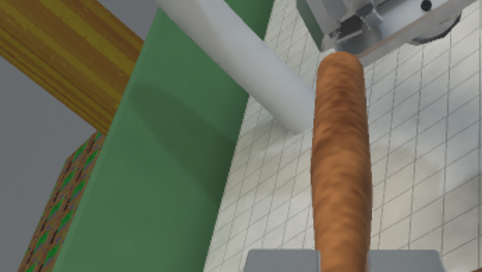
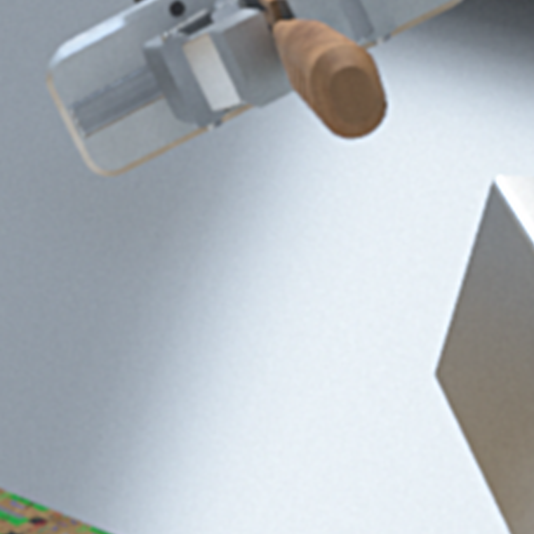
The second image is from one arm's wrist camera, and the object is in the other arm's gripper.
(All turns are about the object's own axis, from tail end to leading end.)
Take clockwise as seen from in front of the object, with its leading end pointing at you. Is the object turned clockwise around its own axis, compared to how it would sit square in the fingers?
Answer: Yes

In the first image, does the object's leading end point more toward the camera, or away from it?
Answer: Away

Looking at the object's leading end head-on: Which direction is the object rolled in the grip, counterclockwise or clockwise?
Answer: Clockwise
